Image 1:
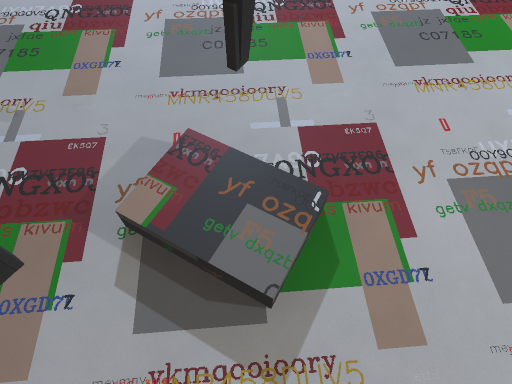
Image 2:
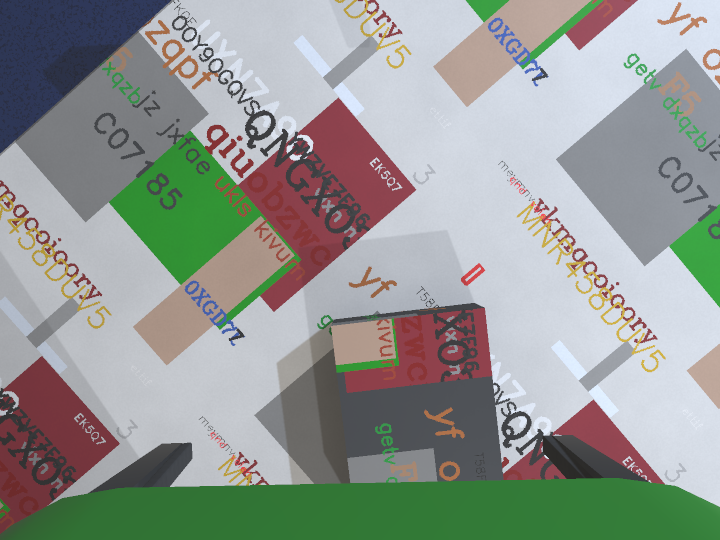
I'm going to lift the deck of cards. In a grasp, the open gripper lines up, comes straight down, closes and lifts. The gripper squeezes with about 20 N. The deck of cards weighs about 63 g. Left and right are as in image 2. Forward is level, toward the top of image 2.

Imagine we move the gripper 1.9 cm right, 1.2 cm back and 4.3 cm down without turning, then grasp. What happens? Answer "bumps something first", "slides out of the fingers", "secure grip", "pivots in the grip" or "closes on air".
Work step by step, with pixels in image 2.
Open fingertips: (286, 431) and (546, 425)
Their height above the table: 2.3 cm
Way in: clear.
Between the pads: nothing. They close 0.7 cm short of it.
Answer: closes on air

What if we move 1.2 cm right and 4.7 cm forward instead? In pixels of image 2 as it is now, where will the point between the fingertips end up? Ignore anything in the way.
(412, 272)

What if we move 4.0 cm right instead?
(513, 447)

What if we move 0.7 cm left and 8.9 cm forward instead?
(339, 117)

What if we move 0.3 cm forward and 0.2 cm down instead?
(366, 431)
